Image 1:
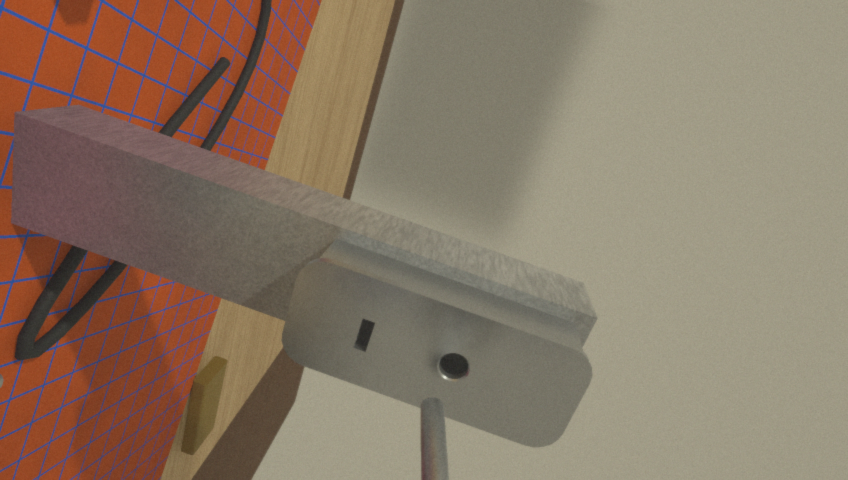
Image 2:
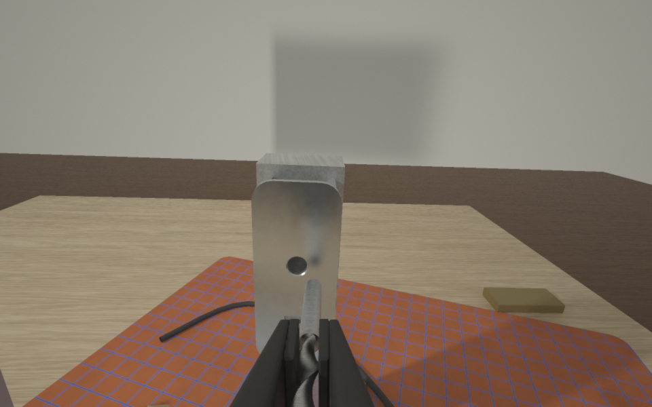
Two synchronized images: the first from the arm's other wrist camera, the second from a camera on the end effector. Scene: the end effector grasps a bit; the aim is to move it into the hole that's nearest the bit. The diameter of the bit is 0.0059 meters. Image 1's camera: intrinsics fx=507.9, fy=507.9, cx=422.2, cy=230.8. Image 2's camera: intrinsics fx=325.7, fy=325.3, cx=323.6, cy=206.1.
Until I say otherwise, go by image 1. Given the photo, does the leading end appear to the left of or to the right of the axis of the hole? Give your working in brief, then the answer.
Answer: Leading end at [432, 405], hole at [453, 367]
Gap along the axis ≈ 8.9 mm
Pushed straight in, it lands at [435, 383]
Its miss has a component of 15.2 px to the left
Scale that way ≈ 3.78 px/mm
Offset = 15.2 / 3.78 = 4.0 mm
Answer: Left
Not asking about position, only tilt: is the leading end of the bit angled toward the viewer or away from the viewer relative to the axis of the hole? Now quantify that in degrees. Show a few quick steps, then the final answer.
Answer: Leading end at [432, 405]
10 mm back along its center line: [433, 434]
If it were straight, that would be at [427, 432]
The difference has a component of 0.9 px away from the viewer
At about 3.48 px/mm, that's 0.9 / 3.48 = 0.3 mm
Its back end leans asin(0.3 / 10) = 2° that way, so its leading end points toward the viewer
Answer: Toward, 2 degrees
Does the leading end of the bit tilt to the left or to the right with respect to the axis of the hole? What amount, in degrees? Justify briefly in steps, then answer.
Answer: Leading end at [432, 405]
10 mm back along its center line: [433, 434]
If it were straight, that would be at [427, 432]
The difference has a component of 6.2 px to the right
At about 4.31 px/mm, that's 6.2 / 4.31 = 1.4 mm
Its back end leans asin(1.4 / 10) = 8° that way, so its leading end points to the left
Answer: Left, 8 degrees
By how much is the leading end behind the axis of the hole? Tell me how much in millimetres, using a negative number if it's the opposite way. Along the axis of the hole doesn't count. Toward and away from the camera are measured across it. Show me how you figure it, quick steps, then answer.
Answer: Image 1: leading end at [432, 405], hole at [453, 367]
Image 2: leading end at [313, 286], hole at [297, 266]
Let g be the gap along the axis, d the offset away from image 1's camera, and s the offset to the right in image 1
s ≈ -4.0 mm
In image 1 it looks 9.9 mm out along the axis: 0.56 g + 0.83 d + 0.02 s = 9.9
In image 2 it looks 6.1 mm out along the axis: 0.5 g - 0.27 d - 0.82 s = 6.1
Solving: g = 8.9 mm, d = 6.0 mm
Answer: +6.0
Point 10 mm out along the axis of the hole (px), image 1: [450, 390]
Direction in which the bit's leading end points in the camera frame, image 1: [-0.01, -0.36, 0.93]
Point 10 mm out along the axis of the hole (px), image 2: [294, 280]
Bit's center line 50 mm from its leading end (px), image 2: [306, 386]
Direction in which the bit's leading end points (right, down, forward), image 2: [0.00, -0.19, 0.98]
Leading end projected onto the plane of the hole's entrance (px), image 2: [314, 273]
